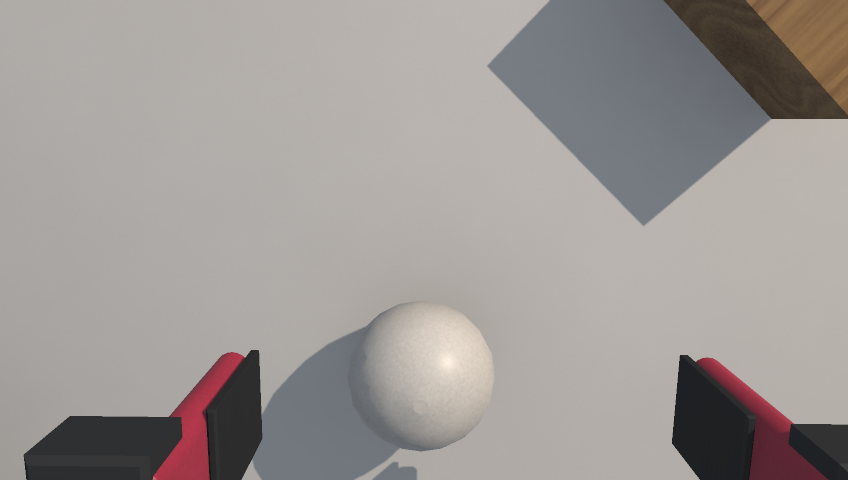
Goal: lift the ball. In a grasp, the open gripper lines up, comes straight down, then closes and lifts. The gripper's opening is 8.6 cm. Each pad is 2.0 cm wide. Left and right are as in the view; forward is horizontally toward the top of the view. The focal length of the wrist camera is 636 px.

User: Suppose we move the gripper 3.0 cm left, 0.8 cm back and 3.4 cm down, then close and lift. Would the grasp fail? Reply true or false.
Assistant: false

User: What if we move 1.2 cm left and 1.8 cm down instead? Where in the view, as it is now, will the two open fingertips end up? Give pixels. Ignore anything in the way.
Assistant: [228, 363] and [594, 367]

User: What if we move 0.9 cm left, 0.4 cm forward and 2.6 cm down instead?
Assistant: [251, 333] and [600, 337]
